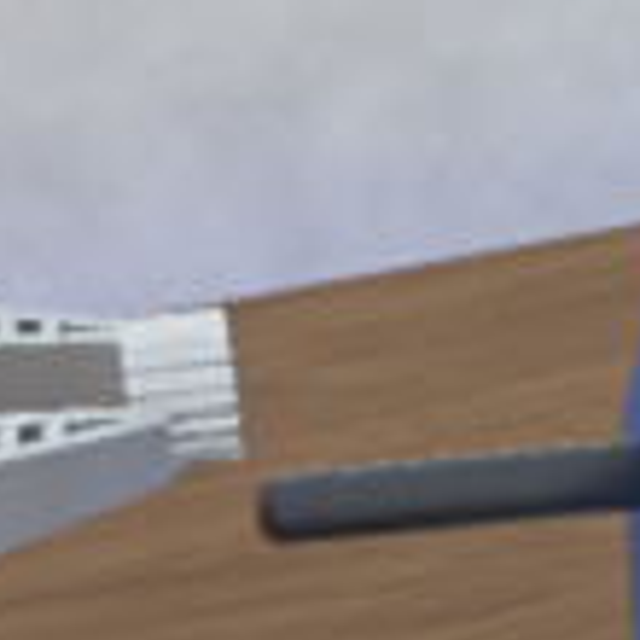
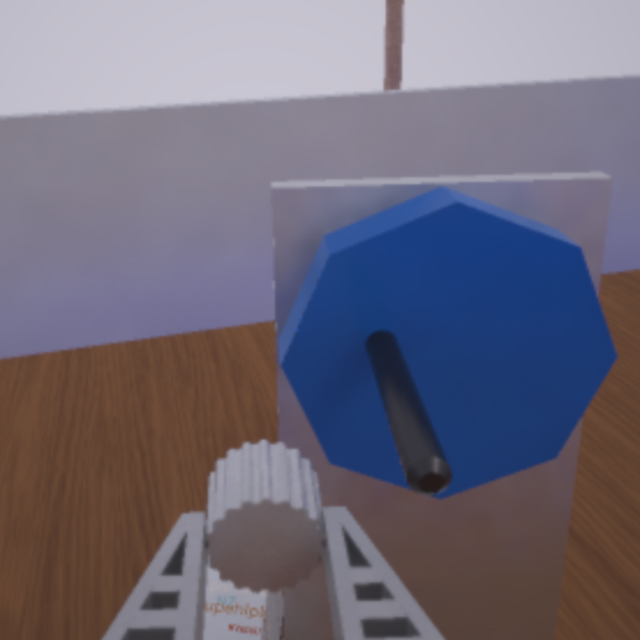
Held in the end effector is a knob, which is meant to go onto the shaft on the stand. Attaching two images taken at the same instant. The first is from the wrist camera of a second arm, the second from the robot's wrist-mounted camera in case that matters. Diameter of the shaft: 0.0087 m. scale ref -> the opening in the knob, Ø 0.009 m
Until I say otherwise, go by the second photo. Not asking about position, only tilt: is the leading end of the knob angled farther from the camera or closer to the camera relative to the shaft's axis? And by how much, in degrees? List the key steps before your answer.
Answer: If it were straight, the knob would be seen about 41° from end-on
It's seen about 43° from end-on
Its rear end leans 43 - 41 = 2° farther from the camera, so its leading end points closer to the camera
=> Closer, 2 deg
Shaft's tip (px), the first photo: [257, 511]
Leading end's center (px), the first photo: [229, 383]
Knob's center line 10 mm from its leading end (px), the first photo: [155, 393]
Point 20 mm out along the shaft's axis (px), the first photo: [88, 527]
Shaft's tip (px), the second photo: [431, 483]
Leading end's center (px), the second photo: [263, 485]
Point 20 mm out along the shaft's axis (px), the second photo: [465, 576]
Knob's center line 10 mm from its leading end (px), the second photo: [264, 529]
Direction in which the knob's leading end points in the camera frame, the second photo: [-0.02, -0.31, 0.95]
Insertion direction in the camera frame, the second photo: [0.01, -0.28, 0.96]
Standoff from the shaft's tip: 0.5 mm
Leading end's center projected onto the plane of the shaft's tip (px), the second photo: [263, 483]
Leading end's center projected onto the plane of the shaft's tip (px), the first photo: [233, 383]
